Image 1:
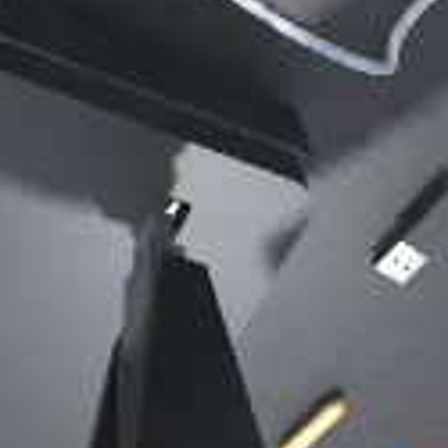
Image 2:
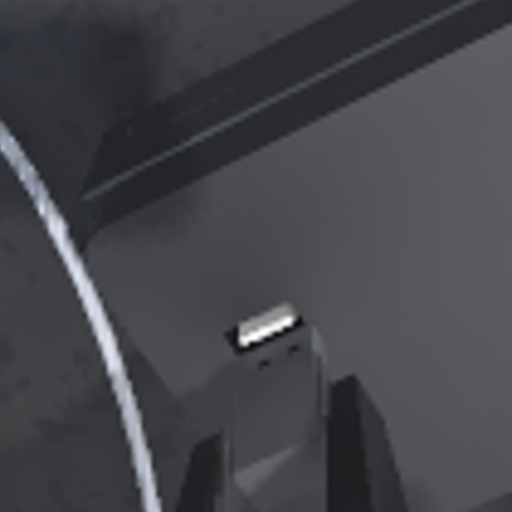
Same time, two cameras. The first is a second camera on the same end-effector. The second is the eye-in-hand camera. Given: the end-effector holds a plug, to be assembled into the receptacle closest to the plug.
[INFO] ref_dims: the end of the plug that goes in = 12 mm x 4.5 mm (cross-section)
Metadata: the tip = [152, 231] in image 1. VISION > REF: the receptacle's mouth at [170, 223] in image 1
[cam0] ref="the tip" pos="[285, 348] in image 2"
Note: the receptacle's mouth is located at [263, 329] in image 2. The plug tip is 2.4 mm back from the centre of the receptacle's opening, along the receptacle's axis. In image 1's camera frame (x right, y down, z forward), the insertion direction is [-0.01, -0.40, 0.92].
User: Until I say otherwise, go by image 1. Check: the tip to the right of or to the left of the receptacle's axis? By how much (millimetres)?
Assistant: left, 4.0 mm
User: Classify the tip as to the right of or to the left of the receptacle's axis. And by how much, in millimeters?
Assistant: left, 4.0 mm
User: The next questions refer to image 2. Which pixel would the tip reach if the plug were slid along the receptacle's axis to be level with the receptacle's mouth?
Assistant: [284, 340]
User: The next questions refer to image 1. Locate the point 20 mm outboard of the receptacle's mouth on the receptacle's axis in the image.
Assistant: [172, 277]
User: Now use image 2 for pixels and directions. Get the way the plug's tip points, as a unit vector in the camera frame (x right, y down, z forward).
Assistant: [-0.04, -0.34, 0.94]
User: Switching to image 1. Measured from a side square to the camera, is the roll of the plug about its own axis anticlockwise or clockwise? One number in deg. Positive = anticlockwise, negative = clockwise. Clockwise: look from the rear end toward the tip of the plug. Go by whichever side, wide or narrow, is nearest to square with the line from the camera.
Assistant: -24
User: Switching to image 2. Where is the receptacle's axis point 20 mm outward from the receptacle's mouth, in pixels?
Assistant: [262, 403]
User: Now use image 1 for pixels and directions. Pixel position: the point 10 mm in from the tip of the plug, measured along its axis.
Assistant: [153, 259]
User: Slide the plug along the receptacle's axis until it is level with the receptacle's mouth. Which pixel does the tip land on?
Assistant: [152, 225]
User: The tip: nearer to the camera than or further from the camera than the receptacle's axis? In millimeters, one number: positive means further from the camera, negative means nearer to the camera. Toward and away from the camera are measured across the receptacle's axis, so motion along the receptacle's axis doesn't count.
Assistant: 0.4
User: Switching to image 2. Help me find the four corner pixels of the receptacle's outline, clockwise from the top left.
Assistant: [221, 333], [290, 301], [306, 325], [237, 356]
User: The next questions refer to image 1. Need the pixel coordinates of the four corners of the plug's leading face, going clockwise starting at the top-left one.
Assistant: [153, 207], [172, 213], [151, 254], [132, 248]
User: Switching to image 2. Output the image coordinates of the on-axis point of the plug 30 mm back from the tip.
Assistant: [291, 458]
